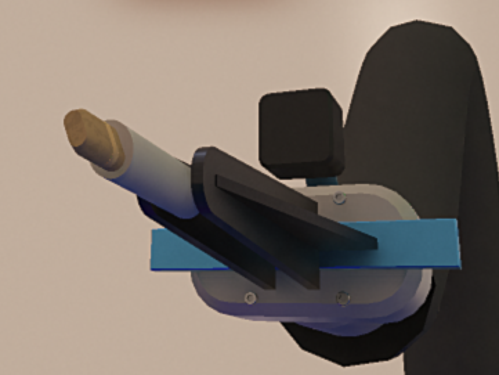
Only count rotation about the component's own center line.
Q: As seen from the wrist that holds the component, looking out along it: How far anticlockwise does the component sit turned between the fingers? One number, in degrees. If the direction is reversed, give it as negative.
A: -24

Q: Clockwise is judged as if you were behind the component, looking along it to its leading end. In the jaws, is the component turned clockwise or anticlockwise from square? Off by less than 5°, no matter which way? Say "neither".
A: Clockwise

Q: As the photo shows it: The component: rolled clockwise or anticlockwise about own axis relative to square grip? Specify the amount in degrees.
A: Anticlockwise, 24°

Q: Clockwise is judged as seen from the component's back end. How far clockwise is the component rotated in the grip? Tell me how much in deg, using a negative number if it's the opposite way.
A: 24
